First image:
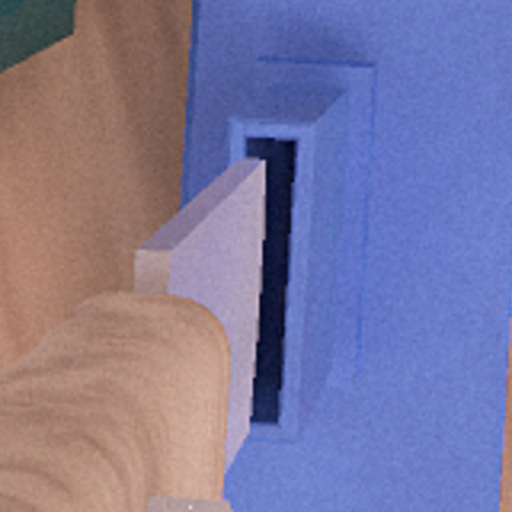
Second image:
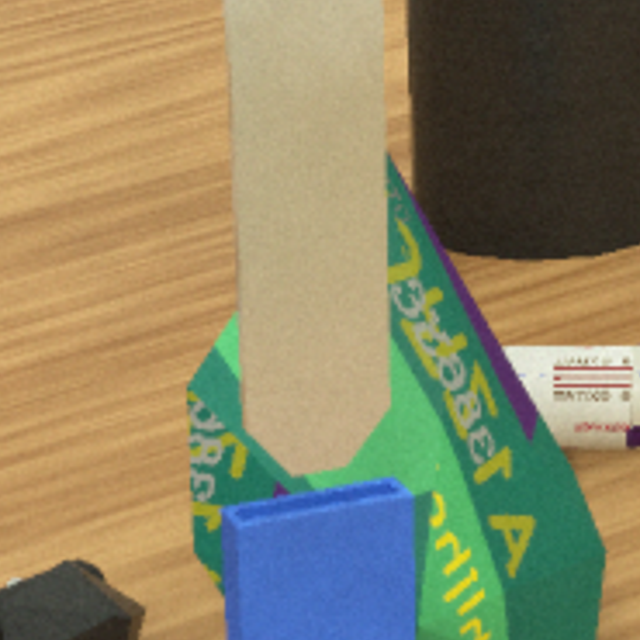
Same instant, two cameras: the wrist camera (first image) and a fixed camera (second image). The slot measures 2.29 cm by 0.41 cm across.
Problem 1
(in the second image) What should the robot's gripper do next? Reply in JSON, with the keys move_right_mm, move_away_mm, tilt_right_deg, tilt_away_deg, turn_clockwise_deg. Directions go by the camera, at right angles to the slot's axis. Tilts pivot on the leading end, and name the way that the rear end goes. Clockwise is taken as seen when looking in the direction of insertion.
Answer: {"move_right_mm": -0.4, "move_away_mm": -0.4, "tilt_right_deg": 0, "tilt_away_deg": 0, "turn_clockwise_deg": 0}
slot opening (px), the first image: (261, 280)
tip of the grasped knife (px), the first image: (254, 281)
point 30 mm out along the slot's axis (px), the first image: (222, 333)
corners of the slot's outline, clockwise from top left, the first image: (245, 137), (295, 139), (278, 424), (227, 422)
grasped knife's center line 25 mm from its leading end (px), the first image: (220, 325)
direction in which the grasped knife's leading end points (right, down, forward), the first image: [-0.05, 0.01, 1.00]
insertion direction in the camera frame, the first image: [-0.05, 0.01, 1.00]
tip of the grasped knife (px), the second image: (318, 470)
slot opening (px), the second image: (316, 499)
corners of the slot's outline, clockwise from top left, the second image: (233, 508), (388, 480), (399, 490), (243, 519)
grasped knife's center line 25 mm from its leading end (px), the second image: (312, 299)
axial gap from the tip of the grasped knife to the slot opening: 4.2 mm
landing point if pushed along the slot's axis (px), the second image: (319, 498)
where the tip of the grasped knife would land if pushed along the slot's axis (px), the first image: (259, 274)

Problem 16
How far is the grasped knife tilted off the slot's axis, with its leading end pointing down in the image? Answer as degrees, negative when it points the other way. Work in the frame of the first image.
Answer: 0
